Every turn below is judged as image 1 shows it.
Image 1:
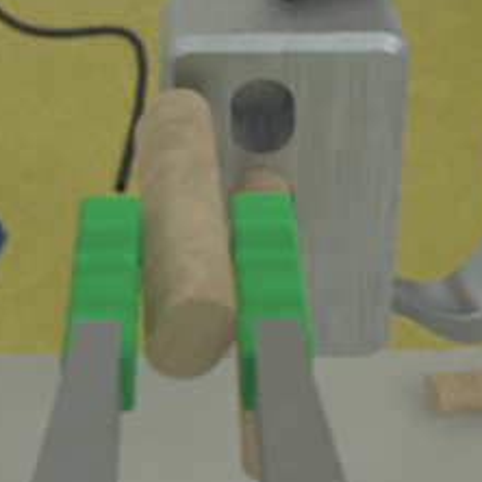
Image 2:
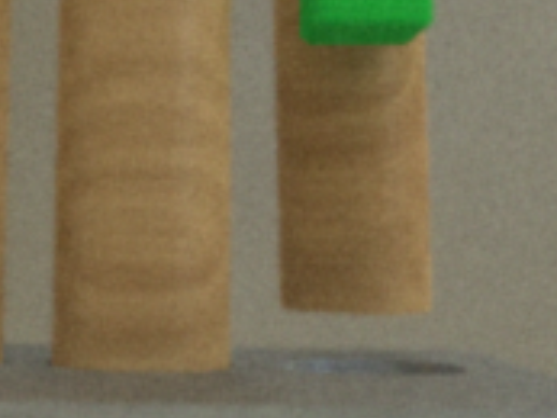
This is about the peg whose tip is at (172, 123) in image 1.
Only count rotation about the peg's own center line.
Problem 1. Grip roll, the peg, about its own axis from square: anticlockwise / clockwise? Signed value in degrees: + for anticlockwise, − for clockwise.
-31

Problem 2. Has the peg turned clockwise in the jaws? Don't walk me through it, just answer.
yes

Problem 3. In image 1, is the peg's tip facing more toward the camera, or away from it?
away
